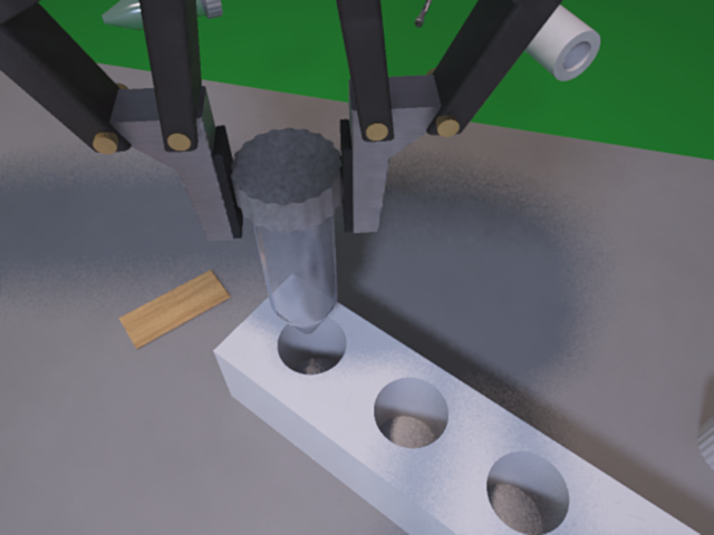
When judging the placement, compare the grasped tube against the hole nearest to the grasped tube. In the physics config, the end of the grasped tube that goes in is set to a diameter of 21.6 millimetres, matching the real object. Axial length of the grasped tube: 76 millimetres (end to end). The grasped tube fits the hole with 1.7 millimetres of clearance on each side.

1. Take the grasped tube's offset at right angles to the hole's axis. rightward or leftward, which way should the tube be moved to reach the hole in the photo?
rightward
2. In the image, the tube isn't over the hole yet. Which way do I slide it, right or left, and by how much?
Right, 0.7 mm
